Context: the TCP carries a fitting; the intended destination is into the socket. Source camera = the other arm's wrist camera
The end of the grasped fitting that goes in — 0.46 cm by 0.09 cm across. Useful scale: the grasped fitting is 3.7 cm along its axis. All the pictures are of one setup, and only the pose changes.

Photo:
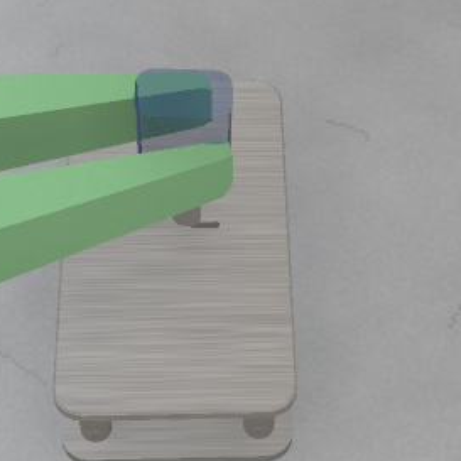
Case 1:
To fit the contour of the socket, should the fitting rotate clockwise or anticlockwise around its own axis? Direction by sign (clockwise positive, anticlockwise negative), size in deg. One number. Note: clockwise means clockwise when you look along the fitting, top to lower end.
-3.0

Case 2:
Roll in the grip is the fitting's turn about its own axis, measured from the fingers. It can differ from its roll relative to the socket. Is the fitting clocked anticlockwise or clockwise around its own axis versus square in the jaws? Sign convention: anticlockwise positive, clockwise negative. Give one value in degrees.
-15.9

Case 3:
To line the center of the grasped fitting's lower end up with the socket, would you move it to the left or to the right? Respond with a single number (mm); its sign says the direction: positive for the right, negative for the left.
3.0
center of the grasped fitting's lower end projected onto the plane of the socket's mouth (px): (186, 224)
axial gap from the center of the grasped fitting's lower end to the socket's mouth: 0.2 mm

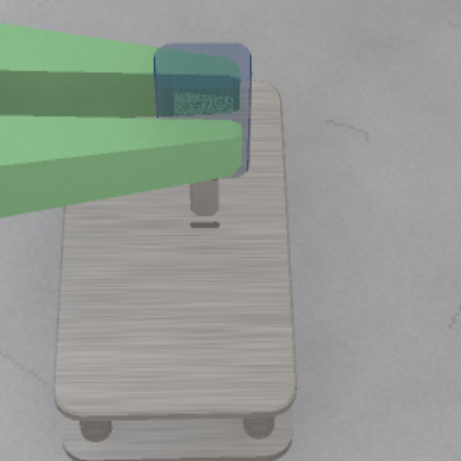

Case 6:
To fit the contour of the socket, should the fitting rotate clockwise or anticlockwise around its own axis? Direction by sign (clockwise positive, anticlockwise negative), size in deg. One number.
0.0

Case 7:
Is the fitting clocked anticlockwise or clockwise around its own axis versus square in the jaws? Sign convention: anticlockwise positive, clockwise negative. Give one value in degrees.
0.0

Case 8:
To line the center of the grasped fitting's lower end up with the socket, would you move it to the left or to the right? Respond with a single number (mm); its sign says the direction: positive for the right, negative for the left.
0.0
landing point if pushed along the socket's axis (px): (205, 224)
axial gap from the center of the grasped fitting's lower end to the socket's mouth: 3.1 mm

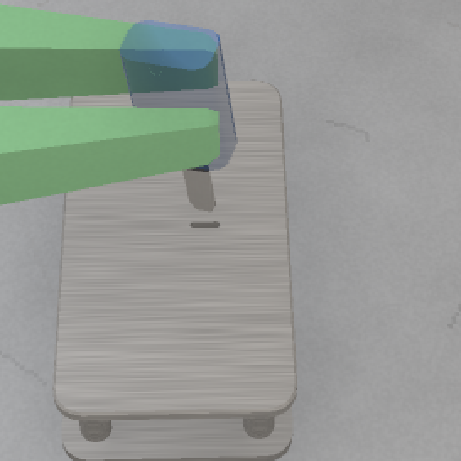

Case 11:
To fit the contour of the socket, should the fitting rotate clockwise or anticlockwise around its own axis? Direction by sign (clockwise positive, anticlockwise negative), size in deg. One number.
-19.5

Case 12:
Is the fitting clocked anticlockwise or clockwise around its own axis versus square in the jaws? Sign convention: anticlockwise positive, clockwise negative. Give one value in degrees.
-19.2

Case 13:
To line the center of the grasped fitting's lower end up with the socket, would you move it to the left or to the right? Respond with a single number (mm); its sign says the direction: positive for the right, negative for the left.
0.1
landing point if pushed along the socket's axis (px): (204, 224)
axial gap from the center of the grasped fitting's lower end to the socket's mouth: 4.5 mm

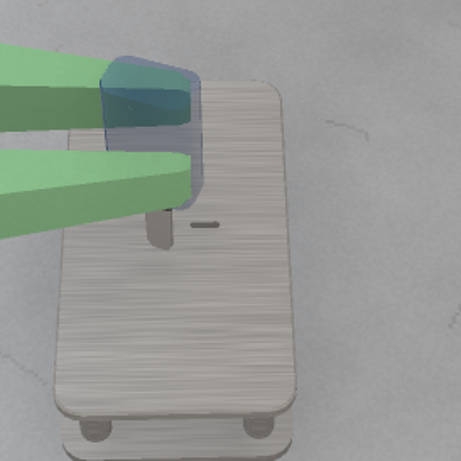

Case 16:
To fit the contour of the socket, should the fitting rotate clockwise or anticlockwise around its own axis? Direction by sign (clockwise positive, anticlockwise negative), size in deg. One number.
-21.4

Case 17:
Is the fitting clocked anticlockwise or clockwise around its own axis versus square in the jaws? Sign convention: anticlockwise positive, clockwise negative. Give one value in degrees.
-21.4

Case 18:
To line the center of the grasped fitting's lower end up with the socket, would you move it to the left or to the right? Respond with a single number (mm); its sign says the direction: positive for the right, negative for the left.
7.3
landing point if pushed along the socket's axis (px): (160, 248)
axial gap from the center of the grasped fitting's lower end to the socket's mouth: 0.2 mm

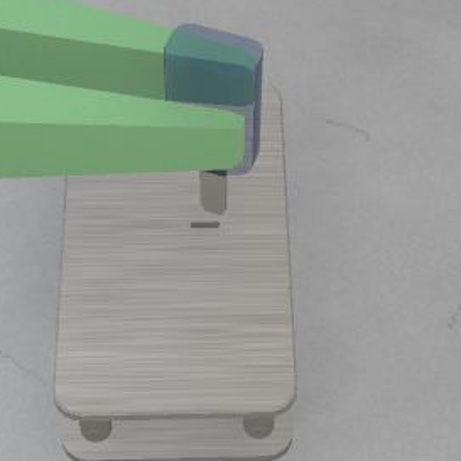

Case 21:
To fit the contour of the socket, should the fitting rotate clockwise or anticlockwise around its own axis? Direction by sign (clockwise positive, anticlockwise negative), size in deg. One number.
-20.9

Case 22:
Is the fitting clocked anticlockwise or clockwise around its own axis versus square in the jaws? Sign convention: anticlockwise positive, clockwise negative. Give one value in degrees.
-11.0

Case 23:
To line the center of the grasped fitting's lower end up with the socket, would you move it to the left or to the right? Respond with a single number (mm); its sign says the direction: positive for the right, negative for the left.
-1.4
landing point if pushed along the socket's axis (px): (213, 215)
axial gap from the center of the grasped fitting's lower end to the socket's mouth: 1.2 mm

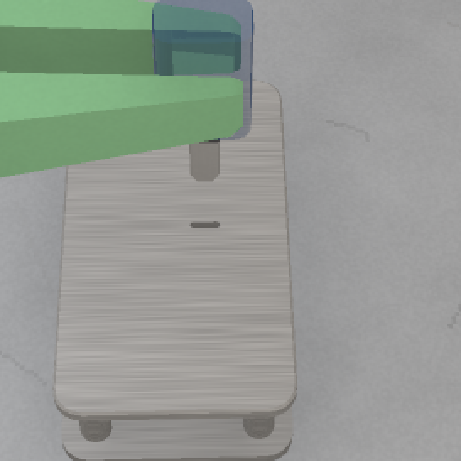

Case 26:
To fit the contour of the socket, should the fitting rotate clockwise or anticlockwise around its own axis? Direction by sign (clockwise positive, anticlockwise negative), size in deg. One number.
0.0

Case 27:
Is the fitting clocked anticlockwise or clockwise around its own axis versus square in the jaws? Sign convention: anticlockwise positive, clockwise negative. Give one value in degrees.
0.0

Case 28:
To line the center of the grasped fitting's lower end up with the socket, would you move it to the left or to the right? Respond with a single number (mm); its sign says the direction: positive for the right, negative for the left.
-0.1
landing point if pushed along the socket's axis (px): (205, 225)
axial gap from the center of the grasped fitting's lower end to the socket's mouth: 12.8 mm
